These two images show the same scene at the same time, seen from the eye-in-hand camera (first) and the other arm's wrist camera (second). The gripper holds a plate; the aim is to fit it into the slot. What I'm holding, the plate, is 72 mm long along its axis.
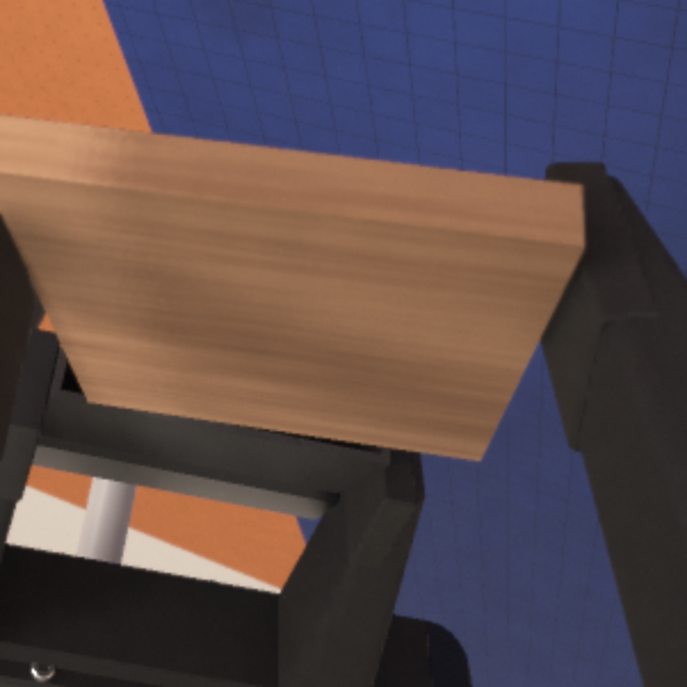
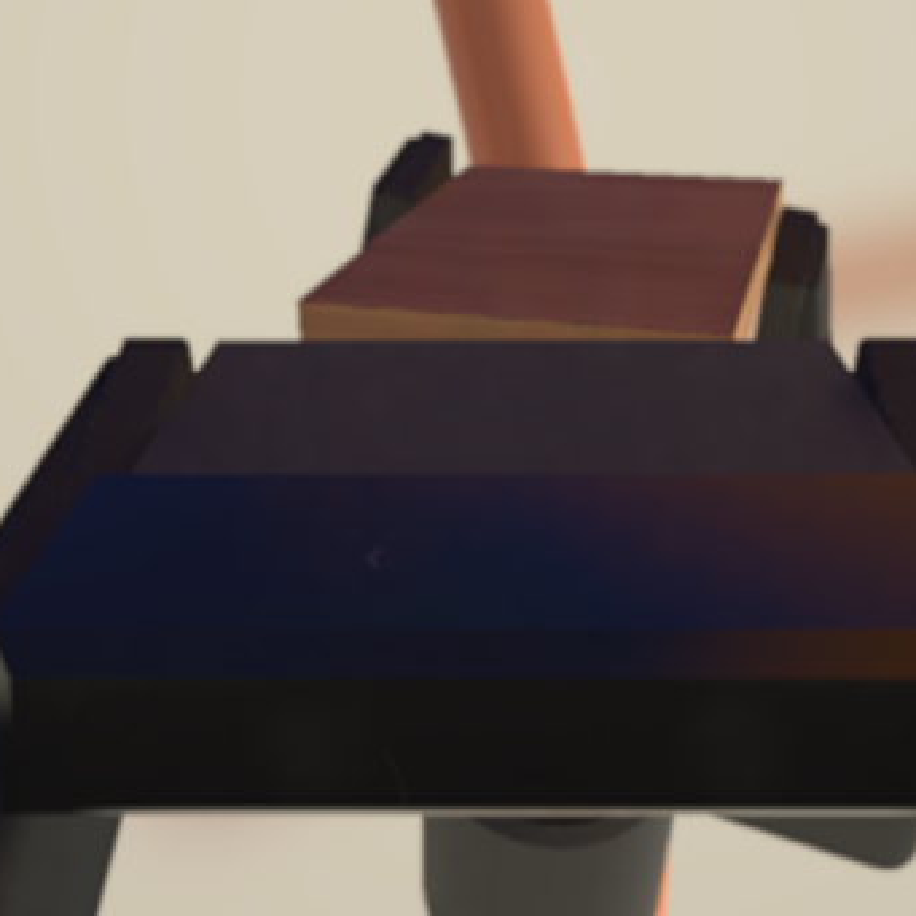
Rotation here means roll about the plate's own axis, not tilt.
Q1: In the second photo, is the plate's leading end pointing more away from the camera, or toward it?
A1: Toward

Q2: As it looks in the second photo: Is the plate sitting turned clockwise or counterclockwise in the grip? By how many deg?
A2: Counterclockwise, 9.4°

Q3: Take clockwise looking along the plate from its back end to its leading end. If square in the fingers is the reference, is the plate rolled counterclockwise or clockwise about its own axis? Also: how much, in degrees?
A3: Clockwise, 9.4°

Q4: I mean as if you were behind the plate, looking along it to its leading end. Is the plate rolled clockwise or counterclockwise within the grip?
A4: Clockwise
